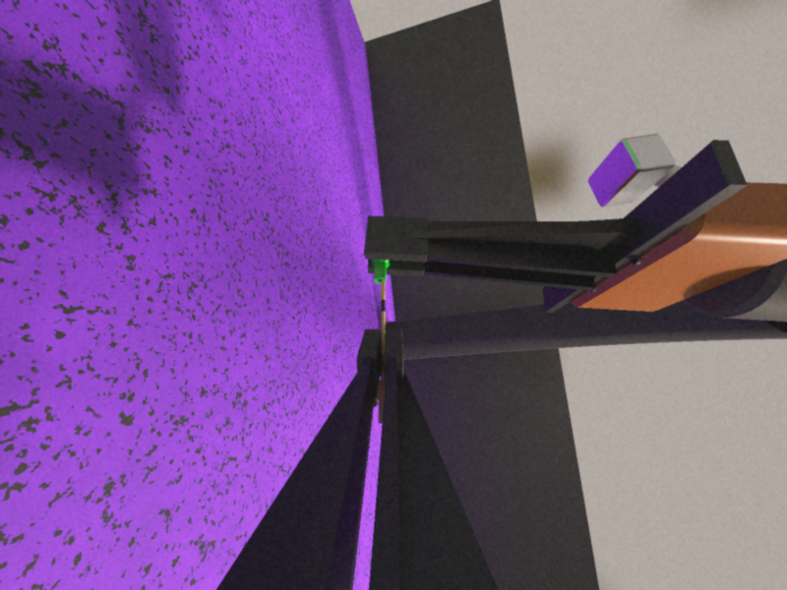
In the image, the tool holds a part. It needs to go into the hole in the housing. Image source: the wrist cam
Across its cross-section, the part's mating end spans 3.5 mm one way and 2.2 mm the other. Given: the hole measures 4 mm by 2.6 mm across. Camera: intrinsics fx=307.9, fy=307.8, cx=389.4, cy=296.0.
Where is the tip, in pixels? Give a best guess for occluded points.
[382, 281]
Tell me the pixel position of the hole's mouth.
[380, 280]
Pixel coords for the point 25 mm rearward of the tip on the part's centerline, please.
[383, 330]
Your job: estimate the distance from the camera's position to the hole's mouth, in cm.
16.2 cm
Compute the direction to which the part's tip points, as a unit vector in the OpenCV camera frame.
[-0.01, -0.96, 0.28]
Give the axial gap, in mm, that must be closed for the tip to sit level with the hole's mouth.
2.1 mm
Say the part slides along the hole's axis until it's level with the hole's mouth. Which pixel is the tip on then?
[382, 278]
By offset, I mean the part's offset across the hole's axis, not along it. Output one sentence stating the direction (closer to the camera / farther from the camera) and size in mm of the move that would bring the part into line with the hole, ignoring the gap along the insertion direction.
Move it 3.1 mm farther from the camera.
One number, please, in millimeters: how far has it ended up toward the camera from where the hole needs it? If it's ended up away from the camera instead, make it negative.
+3.1 mm
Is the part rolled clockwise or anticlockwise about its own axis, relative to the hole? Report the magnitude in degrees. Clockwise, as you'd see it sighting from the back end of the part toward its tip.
Hard to tell from this view: somewhere between 38 degrees clockwise and 30 degrees anticlockwise. A closer look or another angle would help.
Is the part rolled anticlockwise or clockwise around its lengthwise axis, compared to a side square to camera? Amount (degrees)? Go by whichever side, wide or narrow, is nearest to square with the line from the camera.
Can't tell exactly from this view: probably between 47 degrees clockwise and 21 degrees anticlockwise. I'd look again from closer, or from another side.
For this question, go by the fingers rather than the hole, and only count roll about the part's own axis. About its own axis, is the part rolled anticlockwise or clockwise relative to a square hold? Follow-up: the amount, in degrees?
Unclear from this view: probably between 25 degrees clockwise and 43 degrees anticlockwise. A closer look or another angle would help.
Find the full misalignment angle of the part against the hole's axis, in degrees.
5 degrees
